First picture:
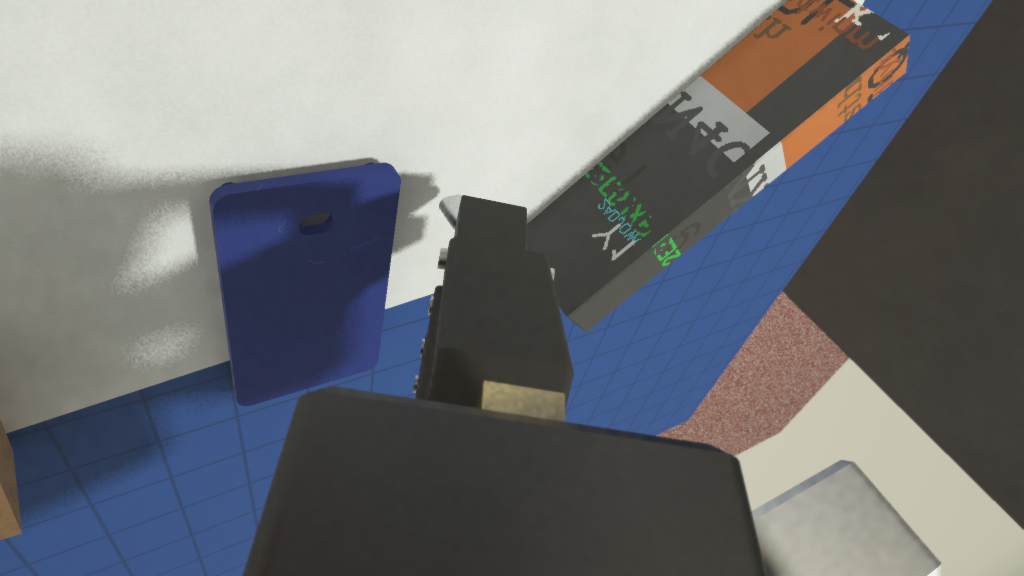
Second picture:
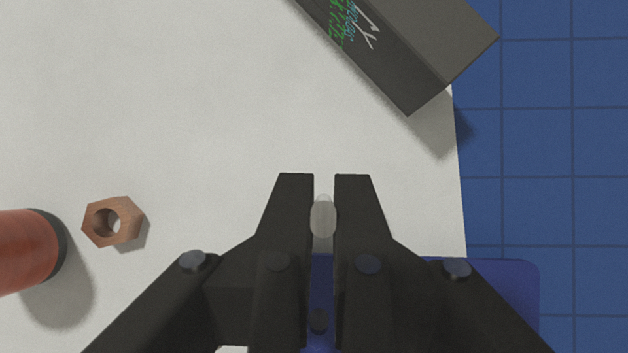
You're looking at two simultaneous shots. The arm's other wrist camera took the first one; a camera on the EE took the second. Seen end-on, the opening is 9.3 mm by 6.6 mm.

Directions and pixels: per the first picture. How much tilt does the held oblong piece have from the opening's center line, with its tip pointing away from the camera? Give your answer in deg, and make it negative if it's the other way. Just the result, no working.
0
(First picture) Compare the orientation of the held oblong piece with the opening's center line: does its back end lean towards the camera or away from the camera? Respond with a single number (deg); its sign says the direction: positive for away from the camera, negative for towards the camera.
0
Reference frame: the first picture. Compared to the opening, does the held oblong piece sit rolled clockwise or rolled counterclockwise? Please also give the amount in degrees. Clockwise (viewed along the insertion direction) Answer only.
0 degrees
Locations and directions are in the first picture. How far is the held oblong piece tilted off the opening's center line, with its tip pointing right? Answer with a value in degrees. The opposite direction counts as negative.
0
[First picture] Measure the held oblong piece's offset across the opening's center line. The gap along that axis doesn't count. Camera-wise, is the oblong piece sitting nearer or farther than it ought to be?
farther
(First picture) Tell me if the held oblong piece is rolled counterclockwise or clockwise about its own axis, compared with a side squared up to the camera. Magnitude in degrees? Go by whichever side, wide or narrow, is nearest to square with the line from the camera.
clockwise, 35 degrees
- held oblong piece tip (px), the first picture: (451, 202)
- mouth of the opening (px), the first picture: (316, 224)
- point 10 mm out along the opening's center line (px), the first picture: (330, 250)
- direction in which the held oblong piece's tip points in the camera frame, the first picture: [-0.49, -0.70, 0.53]
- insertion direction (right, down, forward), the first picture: [-0.49, -0.70, 0.53]
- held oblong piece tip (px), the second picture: (323, 205)
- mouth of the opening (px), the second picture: (318, 321)
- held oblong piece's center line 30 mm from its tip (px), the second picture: (323, 214)
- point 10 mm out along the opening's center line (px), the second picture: (318, 335)
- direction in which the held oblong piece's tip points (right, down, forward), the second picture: [0.04, 0.01, 1.00]
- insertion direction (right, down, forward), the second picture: [0.04, 0.01, 1.00]
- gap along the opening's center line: 0.2 mm
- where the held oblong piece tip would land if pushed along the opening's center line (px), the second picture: (323, 205)
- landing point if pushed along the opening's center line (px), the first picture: (451, 202)
